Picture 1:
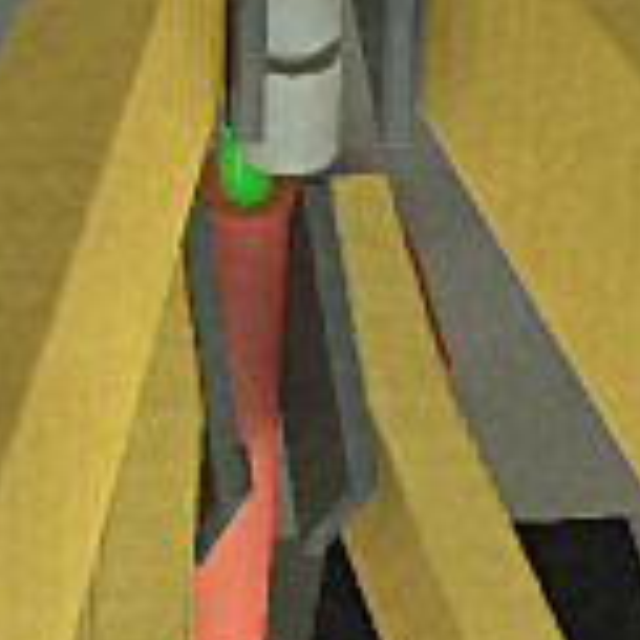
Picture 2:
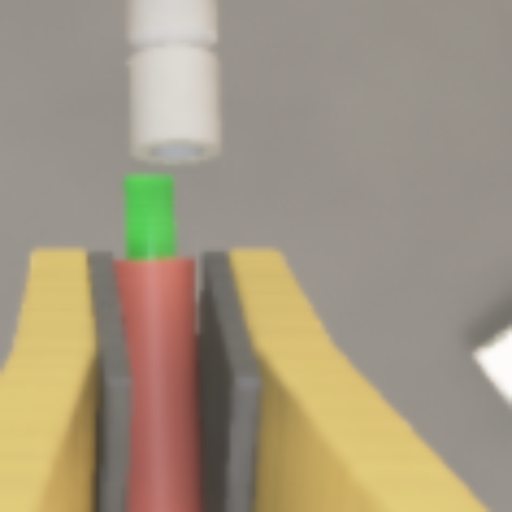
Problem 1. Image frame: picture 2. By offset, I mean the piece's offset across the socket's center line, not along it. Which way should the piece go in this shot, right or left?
It should go right.

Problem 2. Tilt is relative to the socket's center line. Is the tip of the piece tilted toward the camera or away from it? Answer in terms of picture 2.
toward

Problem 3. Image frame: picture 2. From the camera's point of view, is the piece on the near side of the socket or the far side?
The far side.
